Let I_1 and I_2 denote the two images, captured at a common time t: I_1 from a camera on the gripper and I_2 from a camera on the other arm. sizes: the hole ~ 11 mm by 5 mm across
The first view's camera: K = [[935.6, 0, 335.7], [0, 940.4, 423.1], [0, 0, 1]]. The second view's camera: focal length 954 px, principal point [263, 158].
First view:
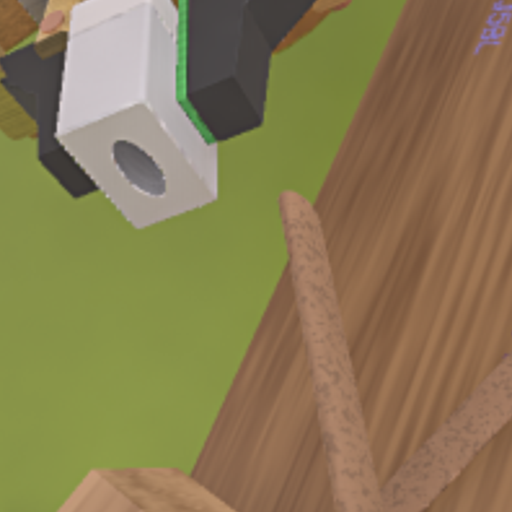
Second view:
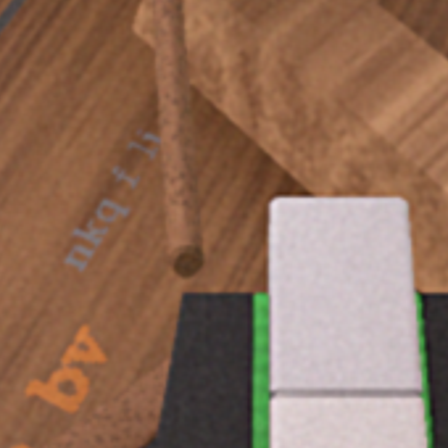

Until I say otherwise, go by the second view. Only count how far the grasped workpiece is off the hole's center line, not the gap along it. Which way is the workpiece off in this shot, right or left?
It's off to the left.

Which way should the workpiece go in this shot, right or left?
It should go right.

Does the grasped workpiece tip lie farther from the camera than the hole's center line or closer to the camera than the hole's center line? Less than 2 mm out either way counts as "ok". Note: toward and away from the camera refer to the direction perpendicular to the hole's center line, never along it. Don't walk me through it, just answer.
Farther

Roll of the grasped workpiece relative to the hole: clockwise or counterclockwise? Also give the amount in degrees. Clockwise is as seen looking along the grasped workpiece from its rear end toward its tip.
Counterclockwise, 2°

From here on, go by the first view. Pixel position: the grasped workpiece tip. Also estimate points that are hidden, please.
[299, 211]

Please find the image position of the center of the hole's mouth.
[139, 170]

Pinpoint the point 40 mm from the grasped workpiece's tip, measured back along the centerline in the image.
[345, 438]

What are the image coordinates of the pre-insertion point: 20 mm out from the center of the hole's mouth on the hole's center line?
[133, 280]

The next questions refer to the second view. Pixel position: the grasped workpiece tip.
[186, 265]

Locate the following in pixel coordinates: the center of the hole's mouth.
[332, 236]

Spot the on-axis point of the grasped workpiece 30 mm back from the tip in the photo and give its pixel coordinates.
[172, 67]

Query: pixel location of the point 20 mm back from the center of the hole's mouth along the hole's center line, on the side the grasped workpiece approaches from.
[327, 84]

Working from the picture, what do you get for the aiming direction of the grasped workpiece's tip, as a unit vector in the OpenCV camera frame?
[0.11, 0.88, -0.46]

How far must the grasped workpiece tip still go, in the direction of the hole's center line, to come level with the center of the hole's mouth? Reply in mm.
2.5 mm

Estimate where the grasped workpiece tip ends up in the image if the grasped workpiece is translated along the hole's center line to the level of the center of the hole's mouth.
[185, 284]

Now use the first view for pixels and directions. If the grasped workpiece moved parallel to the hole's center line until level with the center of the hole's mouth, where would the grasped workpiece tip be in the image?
[298, 199]

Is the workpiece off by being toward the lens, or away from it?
Away from the lens, 4.9 mm.

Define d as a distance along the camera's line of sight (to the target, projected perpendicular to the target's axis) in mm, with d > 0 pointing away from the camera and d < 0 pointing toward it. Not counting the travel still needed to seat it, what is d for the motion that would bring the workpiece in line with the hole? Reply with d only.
-4.9
